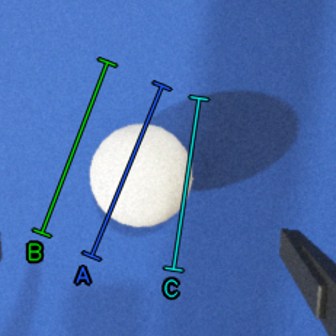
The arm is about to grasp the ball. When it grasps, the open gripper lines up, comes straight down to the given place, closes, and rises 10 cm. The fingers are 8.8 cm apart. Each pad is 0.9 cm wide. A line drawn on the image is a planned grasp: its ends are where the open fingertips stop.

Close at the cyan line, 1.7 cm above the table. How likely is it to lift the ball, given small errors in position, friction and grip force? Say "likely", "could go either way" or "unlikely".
unlikely
